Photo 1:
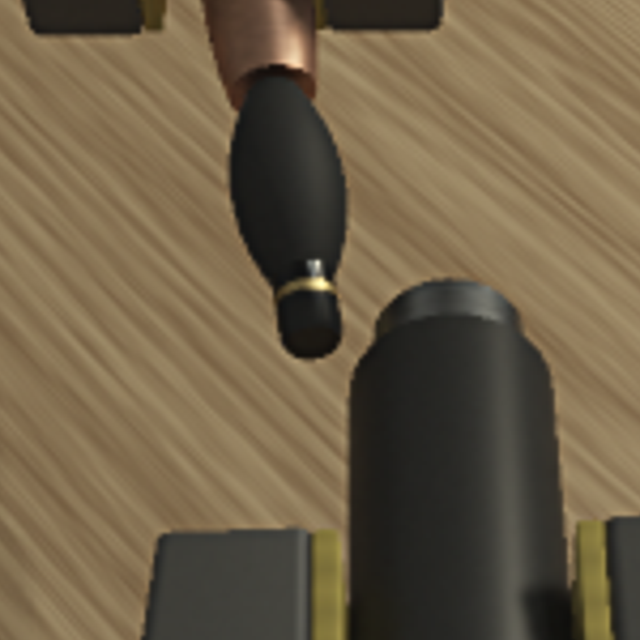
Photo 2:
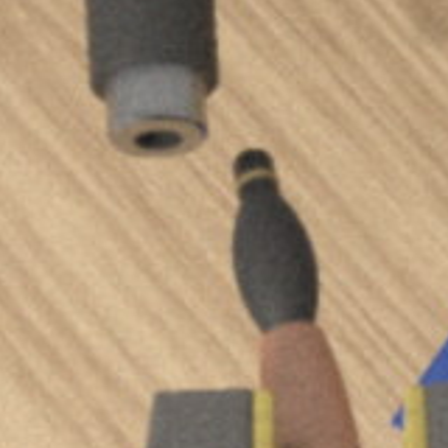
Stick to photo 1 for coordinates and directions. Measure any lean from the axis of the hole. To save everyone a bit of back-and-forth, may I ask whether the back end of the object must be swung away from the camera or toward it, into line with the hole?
Away
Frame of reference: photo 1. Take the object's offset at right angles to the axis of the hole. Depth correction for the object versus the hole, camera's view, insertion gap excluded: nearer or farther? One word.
nearer
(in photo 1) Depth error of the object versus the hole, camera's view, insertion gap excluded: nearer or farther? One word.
farther
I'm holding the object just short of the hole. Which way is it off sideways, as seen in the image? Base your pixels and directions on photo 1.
Left.
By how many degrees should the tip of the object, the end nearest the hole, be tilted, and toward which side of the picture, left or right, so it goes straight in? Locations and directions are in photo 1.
8.0° to the left
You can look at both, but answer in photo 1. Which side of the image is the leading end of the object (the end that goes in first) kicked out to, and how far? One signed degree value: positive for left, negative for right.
-8.0°
